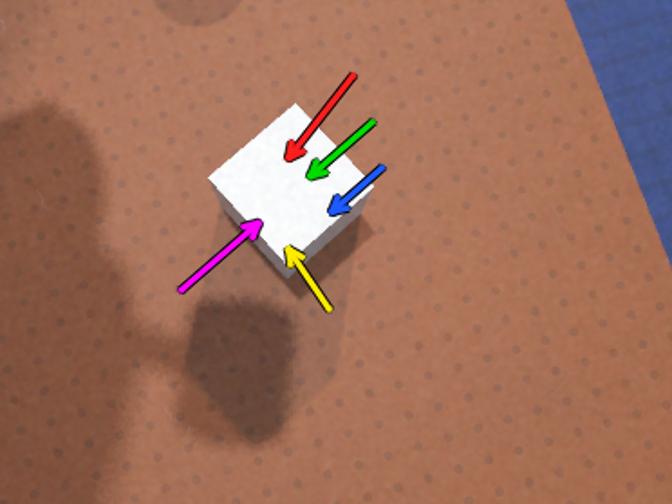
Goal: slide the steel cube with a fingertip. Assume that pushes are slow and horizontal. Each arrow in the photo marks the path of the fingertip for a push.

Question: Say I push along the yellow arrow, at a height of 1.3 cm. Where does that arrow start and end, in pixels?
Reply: From (329, 309) to (288, 249)

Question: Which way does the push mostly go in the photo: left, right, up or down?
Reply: up

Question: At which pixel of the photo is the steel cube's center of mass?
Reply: (290, 196)

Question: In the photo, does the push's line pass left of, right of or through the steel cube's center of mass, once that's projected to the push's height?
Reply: Left of it

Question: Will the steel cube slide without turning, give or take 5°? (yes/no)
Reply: no
